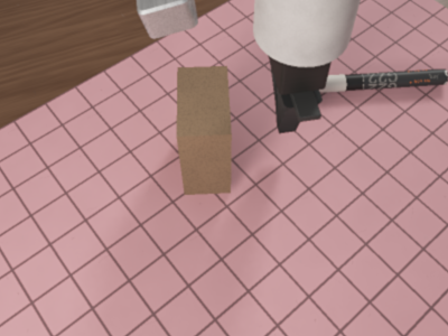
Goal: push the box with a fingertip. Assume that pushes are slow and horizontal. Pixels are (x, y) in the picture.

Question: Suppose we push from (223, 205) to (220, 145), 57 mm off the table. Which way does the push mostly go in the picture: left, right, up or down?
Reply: up

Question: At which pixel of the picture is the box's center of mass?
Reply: (205, 132)

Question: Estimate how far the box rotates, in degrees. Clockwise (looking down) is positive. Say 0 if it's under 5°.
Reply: -12
